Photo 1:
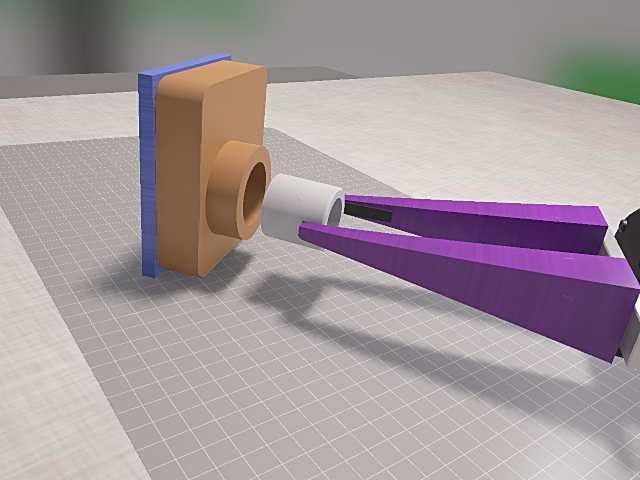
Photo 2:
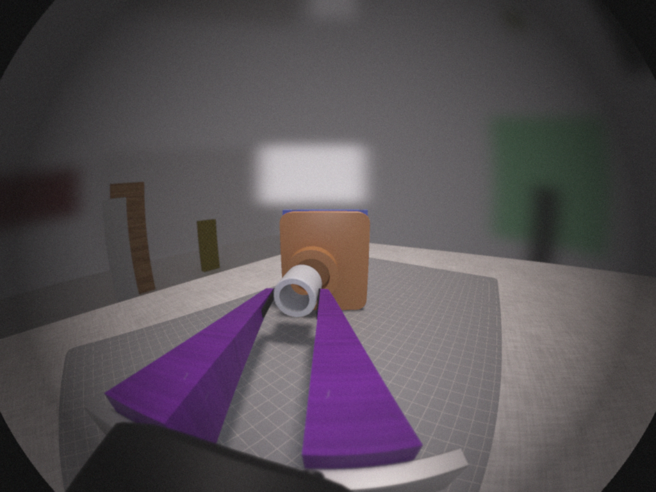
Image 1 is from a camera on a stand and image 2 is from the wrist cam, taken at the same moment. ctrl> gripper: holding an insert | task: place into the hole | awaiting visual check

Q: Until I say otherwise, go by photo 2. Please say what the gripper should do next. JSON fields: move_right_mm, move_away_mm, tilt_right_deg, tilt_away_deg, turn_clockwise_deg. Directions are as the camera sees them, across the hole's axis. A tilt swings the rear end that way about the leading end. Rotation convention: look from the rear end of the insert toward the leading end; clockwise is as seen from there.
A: {"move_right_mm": 4.8, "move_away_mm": -2.5, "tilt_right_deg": 6, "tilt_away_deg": -2, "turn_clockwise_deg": 0}
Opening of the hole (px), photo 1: (255, 193)
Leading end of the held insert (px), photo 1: (274, 205)
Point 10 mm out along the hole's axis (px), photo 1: (276, 198)
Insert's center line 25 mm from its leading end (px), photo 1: (329, 219)
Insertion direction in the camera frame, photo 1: [-0.96, -0.21, 0.19]
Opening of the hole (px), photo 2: (311, 276)
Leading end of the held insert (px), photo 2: (303, 283)
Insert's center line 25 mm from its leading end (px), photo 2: (294, 297)
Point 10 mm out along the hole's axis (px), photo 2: (310, 281)
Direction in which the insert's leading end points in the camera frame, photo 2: [0.10, -0.20, 0.98]
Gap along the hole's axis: 11 mm
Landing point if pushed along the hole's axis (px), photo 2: (304, 277)
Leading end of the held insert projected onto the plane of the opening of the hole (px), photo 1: (250, 200)
